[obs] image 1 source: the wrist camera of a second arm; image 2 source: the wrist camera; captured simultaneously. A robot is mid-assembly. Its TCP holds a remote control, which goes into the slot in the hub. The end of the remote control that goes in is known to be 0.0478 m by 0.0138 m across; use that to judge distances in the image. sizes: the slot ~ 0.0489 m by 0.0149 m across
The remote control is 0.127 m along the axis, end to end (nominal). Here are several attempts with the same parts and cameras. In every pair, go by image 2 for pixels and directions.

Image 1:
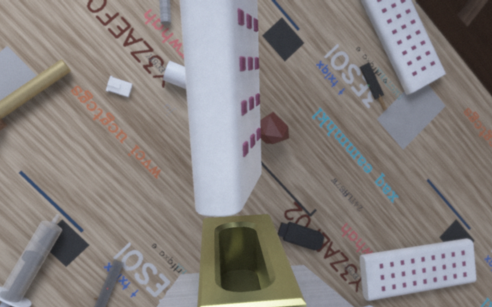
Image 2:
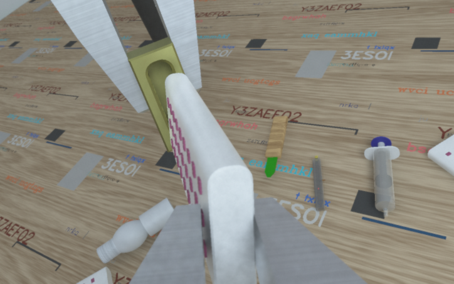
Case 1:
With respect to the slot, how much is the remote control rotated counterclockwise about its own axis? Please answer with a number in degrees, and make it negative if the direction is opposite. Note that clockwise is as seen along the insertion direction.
-16.0
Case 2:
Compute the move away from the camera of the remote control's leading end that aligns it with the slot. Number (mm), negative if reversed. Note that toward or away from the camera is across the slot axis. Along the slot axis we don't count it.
-3.0
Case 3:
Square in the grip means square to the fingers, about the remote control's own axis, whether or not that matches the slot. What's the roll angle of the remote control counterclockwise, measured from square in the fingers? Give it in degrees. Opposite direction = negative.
0.2
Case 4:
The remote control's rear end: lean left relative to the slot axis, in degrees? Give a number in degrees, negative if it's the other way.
0.1
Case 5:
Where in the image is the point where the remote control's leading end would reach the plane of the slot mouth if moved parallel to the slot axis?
(174, 102)

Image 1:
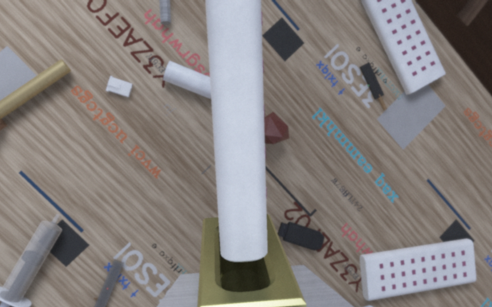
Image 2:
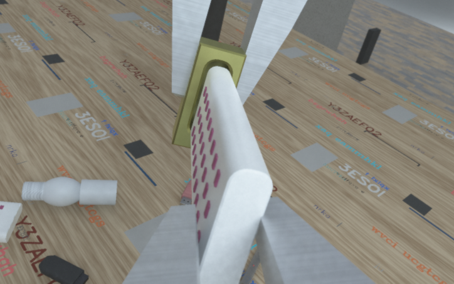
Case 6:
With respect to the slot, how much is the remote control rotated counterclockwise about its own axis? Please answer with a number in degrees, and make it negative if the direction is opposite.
0.0
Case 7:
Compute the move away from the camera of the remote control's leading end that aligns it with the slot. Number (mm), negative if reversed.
-0.1
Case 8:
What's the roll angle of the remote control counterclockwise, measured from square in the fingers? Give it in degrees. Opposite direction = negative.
-19.3
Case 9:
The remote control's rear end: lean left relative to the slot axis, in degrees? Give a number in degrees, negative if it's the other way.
0.1
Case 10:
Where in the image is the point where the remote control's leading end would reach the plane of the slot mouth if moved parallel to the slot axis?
(209, 100)

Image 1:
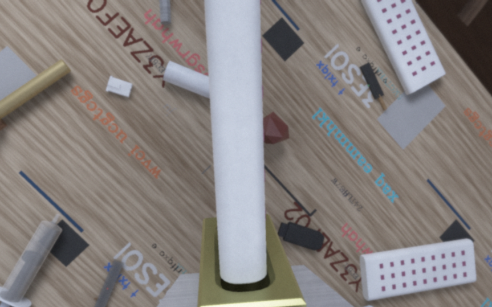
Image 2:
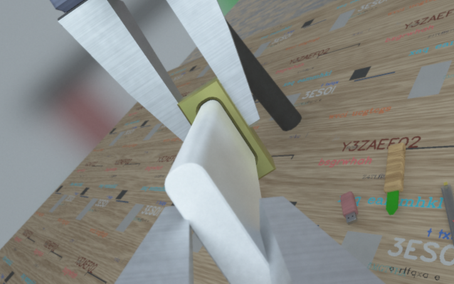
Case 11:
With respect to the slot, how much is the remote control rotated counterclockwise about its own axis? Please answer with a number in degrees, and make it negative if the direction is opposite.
0.0
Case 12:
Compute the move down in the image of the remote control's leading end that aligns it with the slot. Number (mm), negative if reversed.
0.5
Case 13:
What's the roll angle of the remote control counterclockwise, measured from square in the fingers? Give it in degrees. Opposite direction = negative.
29.5
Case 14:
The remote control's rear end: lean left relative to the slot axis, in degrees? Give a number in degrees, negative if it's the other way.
0.0
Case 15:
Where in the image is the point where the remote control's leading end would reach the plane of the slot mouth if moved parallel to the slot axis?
(227, 135)

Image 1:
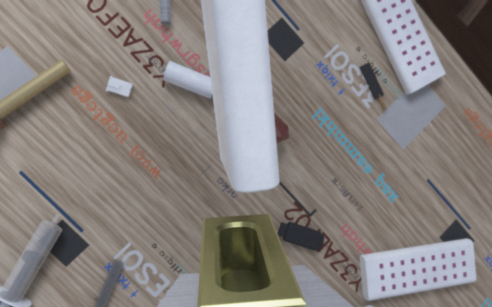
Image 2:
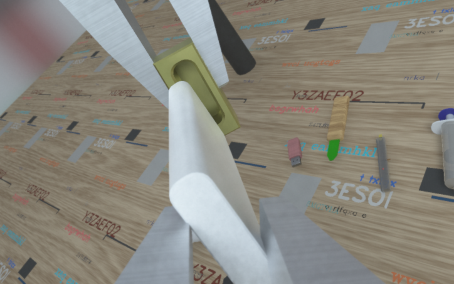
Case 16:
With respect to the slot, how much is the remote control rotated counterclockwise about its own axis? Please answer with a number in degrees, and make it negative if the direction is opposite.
3.9
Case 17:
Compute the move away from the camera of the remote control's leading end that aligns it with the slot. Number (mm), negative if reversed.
-3.9
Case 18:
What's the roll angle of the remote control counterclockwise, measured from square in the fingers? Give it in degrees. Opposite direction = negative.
29.4
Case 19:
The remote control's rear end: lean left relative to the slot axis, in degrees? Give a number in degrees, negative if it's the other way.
-2.8
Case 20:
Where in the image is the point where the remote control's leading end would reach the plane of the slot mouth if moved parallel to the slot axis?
(196, 101)
